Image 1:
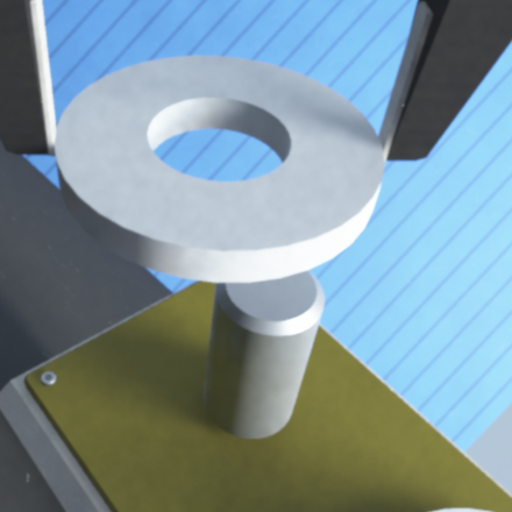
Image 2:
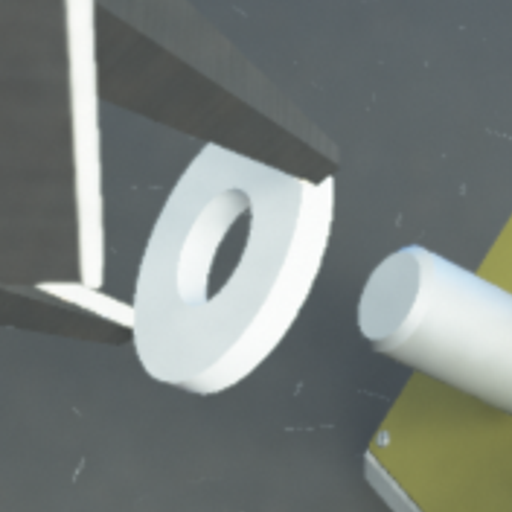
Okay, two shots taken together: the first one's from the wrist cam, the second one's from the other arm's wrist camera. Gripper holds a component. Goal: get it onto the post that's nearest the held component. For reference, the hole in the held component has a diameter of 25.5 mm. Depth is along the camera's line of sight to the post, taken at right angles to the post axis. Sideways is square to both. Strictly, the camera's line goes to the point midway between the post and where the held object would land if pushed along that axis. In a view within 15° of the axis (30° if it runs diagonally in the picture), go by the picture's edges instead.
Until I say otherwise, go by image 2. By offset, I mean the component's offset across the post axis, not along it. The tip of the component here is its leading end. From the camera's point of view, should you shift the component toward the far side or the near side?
The near side
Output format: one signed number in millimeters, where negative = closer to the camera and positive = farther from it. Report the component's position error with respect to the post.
12.5
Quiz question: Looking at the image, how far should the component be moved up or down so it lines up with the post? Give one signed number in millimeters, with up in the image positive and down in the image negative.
+6.7 mm
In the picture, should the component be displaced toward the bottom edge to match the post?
No
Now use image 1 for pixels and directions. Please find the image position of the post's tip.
[271, 286]
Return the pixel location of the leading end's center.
[216, 168]
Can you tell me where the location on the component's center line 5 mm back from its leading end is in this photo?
[218, 146]
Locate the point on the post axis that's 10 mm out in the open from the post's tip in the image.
[278, 252]
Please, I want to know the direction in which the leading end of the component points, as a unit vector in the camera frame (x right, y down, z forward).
[-0.05, 0.70, 0.71]
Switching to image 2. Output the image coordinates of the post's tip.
[389, 295]
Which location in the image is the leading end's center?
[242, 260]
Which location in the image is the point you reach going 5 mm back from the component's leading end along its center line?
[222, 251]
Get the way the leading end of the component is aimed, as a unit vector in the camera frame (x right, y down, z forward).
[0.78, 0.29, 0.56]
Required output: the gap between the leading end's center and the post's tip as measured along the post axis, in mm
27.9
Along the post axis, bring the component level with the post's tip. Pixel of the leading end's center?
[346, 310]
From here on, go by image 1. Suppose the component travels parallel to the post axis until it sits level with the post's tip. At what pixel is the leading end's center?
[206, 271]
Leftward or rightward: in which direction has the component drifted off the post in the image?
Leftward
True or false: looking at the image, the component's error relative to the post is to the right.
False
